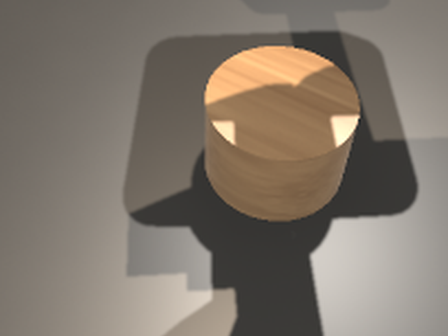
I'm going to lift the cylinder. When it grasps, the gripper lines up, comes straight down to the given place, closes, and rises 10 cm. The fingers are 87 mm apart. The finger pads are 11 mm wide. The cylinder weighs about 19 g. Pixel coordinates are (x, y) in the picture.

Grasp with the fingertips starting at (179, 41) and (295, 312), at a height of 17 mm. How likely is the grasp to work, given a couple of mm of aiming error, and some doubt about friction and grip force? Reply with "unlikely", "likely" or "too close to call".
too close to call
